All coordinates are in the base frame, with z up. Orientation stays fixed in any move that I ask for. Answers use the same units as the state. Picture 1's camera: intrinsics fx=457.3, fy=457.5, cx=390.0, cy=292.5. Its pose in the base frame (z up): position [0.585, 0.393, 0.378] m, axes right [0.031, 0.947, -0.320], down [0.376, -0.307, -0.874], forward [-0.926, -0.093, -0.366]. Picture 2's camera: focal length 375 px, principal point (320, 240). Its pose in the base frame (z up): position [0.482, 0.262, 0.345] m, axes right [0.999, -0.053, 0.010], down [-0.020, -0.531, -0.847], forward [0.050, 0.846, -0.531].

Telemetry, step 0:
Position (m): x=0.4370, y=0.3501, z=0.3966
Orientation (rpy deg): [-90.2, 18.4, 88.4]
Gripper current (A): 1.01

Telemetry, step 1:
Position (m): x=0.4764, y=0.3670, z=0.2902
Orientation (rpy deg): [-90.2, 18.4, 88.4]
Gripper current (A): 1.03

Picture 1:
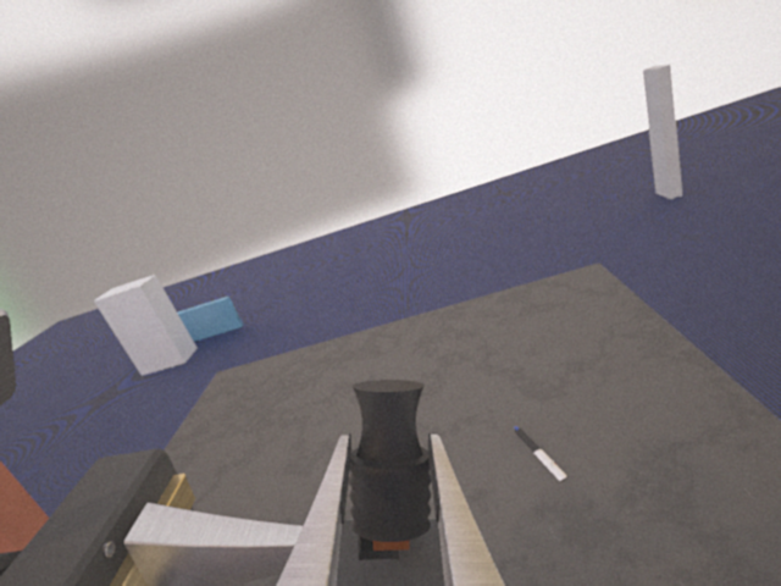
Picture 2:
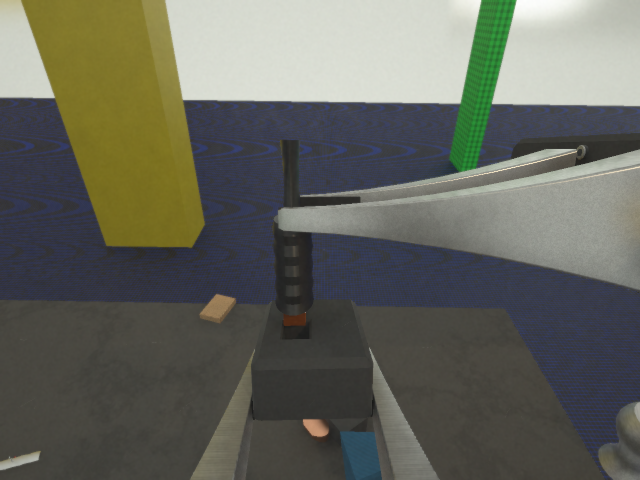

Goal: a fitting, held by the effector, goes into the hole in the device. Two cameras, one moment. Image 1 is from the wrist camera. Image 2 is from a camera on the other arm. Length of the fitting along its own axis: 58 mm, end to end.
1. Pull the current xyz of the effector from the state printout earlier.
x=0.4764, y=0.3670, z=0.2902
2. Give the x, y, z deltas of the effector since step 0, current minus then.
x=0.0394, y=0.0169, z=-0.1064
